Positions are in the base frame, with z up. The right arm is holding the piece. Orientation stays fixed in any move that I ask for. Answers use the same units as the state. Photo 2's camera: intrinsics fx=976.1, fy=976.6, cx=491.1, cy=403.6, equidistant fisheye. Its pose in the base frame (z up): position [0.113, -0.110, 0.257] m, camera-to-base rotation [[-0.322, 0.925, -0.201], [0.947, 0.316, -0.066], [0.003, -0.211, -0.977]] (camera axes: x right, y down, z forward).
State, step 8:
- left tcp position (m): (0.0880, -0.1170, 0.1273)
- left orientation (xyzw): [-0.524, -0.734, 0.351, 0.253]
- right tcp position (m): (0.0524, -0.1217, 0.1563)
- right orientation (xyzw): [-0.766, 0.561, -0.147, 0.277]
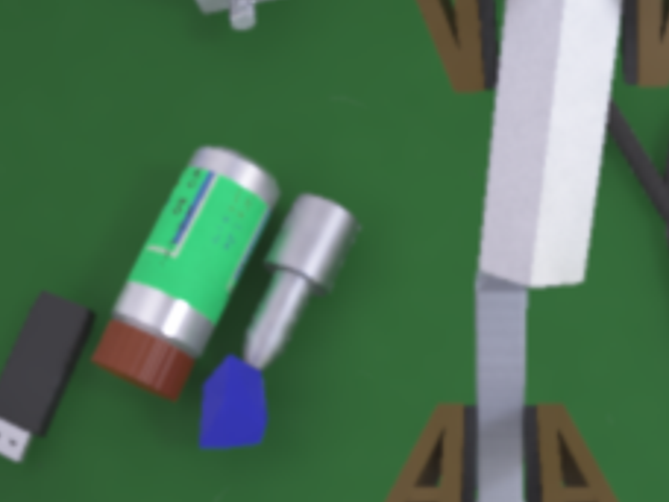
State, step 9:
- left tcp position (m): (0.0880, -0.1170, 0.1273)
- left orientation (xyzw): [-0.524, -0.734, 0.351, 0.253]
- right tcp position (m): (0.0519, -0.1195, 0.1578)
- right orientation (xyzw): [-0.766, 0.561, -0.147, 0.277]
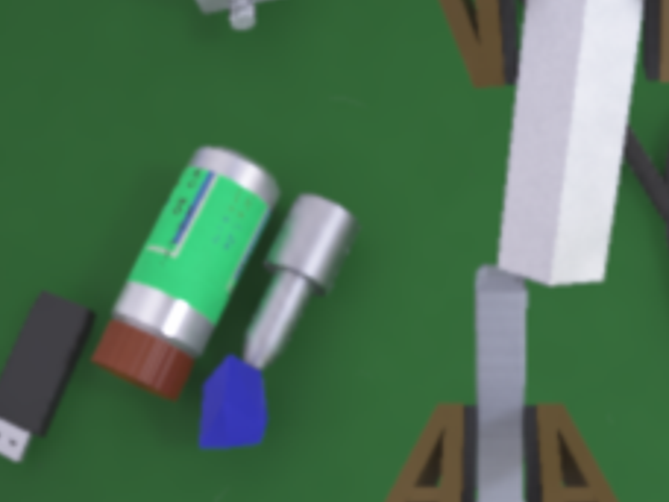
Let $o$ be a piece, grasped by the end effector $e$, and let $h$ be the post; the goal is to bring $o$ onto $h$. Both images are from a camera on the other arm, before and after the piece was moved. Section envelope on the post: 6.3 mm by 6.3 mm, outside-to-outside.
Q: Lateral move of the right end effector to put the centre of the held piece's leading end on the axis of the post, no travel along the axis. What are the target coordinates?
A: (0.0524, -0.1258, 0.1561)
